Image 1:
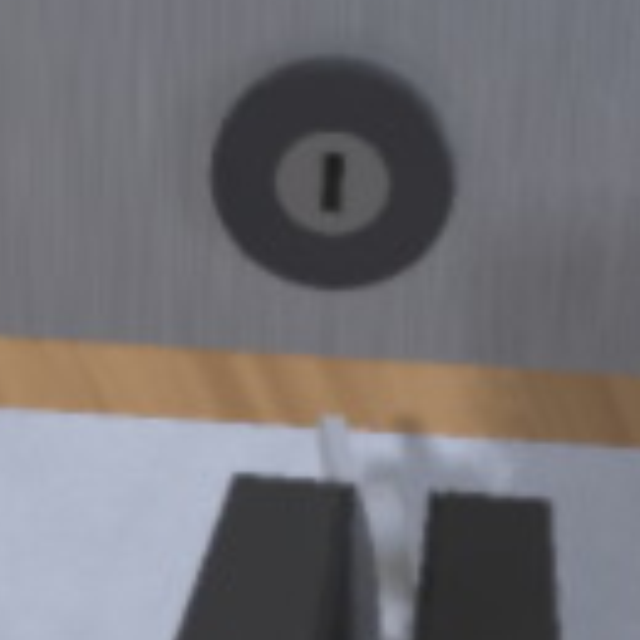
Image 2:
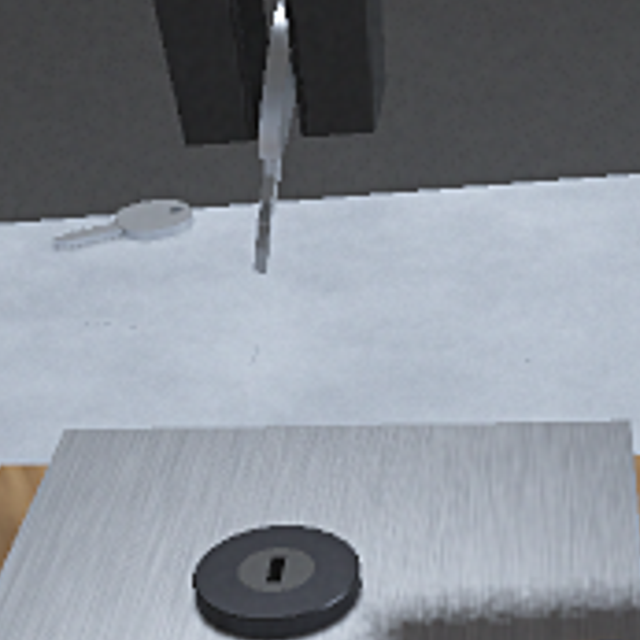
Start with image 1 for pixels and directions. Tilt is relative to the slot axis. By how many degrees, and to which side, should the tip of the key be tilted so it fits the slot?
11.6° to the right

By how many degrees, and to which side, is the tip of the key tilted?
11.6° to the left

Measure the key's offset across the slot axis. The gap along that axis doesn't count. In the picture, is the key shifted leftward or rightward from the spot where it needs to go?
It's shifted rightward.

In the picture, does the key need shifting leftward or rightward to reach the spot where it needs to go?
It needs shifting leftward.

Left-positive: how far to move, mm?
2.7 mm
